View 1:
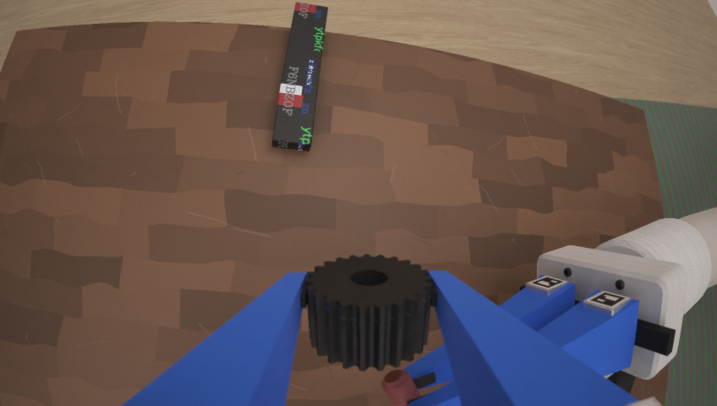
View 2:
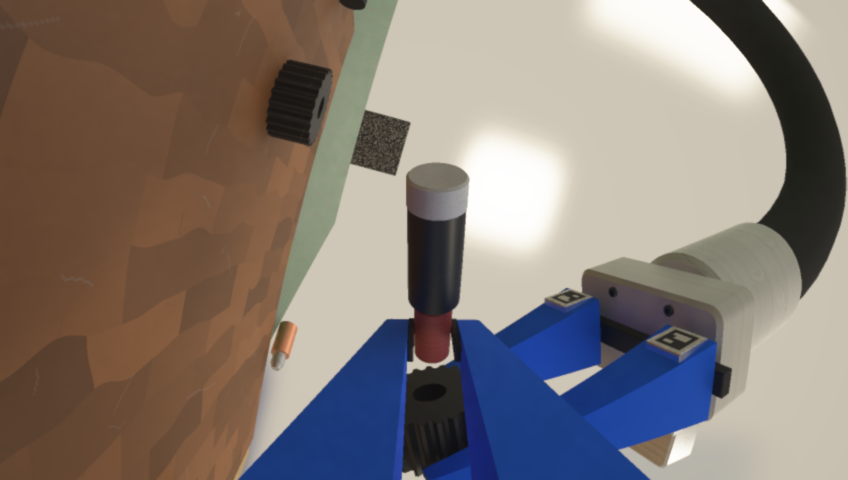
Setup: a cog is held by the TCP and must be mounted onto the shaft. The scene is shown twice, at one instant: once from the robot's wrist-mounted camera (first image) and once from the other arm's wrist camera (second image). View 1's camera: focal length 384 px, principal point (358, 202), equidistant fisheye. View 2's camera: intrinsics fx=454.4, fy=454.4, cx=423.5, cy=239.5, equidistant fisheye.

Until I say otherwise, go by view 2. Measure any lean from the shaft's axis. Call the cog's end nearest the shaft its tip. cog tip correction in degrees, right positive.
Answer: 11

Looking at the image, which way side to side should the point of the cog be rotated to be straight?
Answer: Right

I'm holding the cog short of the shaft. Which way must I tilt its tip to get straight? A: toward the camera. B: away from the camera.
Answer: A

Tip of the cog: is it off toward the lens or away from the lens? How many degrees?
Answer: Away from the lens, 23°

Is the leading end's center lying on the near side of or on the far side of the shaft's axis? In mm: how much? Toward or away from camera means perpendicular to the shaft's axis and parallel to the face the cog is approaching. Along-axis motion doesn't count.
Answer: 0 mm
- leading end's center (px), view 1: (368, 335)
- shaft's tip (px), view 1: (392, 376)
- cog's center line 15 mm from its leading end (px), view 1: (369, 295)
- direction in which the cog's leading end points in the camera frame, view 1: [0.01, 0.97, 0.24]
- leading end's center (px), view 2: (429, 392)
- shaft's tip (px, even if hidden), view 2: (431, 354)
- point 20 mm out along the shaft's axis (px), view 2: (430, 392)
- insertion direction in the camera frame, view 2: [0.01, -0.82, -0.57]
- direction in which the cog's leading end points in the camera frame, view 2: [-0.17, -0.97, -0.20]
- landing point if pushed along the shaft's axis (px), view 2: (430, 354)
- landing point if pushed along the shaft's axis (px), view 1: (392, 376)
